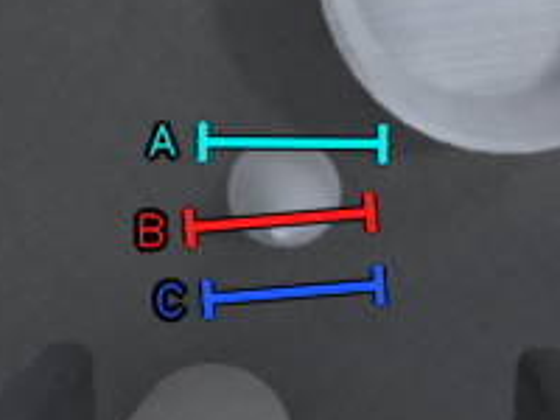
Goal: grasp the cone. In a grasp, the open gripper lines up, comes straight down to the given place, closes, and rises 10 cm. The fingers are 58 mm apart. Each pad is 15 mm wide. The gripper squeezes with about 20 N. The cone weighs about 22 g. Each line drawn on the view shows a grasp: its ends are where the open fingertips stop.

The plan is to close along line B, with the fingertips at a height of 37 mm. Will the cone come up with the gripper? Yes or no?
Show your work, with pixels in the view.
Open fingertips: [189, 227] and [370, 212]
Way in: clear.
The fingers overlap it by 13 mm from their tips.
Width at the pads: 14 mm
Once gripped, the pads press on it about 20° from head-on.
Weight: about 22 g
Center of mass: [282, 202], 0 mm horizontally from the middle of where it's gripped
The pads can hold that.
Answer: Yes
